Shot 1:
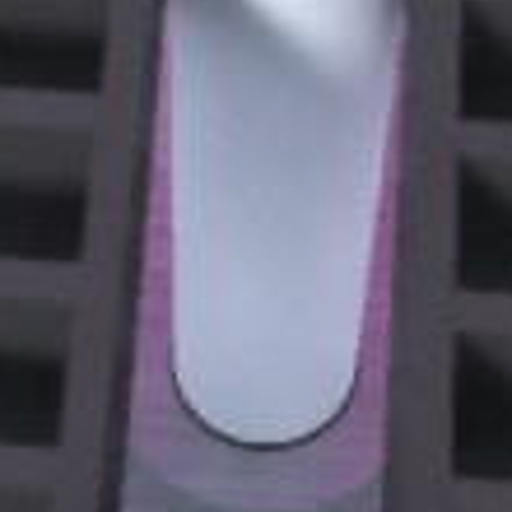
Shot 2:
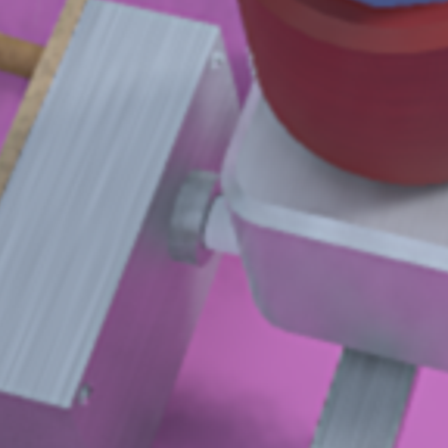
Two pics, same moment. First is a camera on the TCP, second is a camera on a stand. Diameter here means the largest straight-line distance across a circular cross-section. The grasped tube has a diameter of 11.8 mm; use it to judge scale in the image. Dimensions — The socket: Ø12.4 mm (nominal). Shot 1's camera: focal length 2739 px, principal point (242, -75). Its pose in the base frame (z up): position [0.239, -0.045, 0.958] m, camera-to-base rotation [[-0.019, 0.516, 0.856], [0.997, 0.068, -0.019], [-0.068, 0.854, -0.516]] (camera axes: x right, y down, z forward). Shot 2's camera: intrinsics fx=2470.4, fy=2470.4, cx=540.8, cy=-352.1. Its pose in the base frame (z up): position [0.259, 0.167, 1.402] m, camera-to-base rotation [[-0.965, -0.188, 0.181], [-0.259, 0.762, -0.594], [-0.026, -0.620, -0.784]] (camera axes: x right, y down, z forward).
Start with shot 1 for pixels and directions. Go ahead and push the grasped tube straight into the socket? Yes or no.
Yes. It's lined up and straight, so guide it straight in.
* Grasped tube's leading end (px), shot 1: (265, 357)
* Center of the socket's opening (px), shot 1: (265, 360)
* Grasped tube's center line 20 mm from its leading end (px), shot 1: (273, 225)
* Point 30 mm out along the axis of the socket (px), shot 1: (279, 154)
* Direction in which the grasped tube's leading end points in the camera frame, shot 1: [-0.02, 0.52, 0.85]
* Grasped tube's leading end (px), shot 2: (213, 221)
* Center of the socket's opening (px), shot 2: (213, 221)
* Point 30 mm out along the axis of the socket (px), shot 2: (340, 252)
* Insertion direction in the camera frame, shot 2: [-0.97, -0.19, 0.18]
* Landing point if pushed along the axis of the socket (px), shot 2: (213, 221)
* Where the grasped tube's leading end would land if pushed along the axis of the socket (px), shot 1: (265, 358)
